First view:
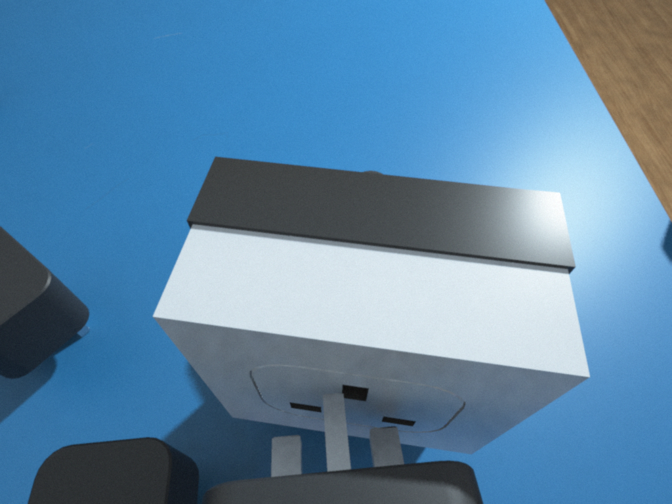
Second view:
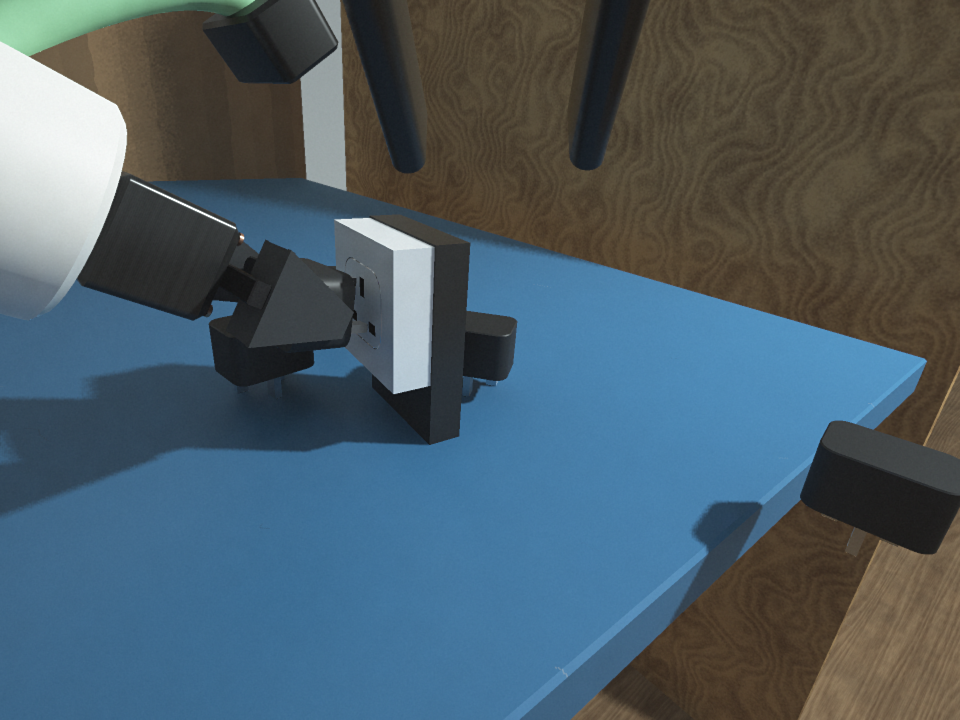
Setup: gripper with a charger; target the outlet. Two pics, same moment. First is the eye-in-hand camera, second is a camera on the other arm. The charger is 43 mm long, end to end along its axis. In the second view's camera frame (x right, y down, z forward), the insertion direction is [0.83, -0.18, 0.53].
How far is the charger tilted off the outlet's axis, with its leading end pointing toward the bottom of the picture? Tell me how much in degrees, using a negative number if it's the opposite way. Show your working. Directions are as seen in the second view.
Leading end at (352, 300)
10 mm back along its center line: (334, 301)
If it were straight, that would be at (332, 303)
The difference has a component of 1.7 px toward the top of the picture
At about 2.18 px/mm, that's 1.7 / 2.18 = 0.8 mm
Its tail end leans asin(0.8 / 10) = 5° that way, so its leading end points toward the bottom of the picture
Answer: 5

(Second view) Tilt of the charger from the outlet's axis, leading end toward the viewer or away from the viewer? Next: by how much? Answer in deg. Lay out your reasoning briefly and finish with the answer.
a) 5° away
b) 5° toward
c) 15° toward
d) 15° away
If it were straight, the charger would be seen about 70° from end-on
It's seen about 55° from end-on
Its tail end leans 70 - 55 = 15° toward the viewer, so its leading end points away from the viewer
Answer: d

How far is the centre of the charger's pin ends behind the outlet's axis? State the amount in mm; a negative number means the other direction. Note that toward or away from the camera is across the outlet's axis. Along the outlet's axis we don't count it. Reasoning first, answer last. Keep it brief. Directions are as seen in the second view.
The second view: leading end at (352, 300), outlet at (362, 302)
The first view: leading end at (334, 416), outlet at (353, 403)
Let g be the gap along the axis, d the offset away from the second view's camera, and s the offset downward in the second view
s ≈ -1.4 mm
In the second view it looks 4.4 mm out along the axis: 0.93 g + 0.36 d = 4.4
In the first view it looks -3.7 mm across the axis (right is positive): -0.94 d + 0.33 s = -3.7
Solving: g = 3.4 mm, d = 3.4 mm
Answer: 3.4

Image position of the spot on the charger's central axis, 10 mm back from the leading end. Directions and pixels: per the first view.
(338, 467)

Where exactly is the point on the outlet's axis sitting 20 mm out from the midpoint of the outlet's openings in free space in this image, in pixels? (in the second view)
(320, 307)

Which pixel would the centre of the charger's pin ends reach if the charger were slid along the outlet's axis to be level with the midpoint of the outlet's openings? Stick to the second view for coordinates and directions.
(359, 300)

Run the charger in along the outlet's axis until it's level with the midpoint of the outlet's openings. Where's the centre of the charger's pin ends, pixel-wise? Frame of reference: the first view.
(336, 400)
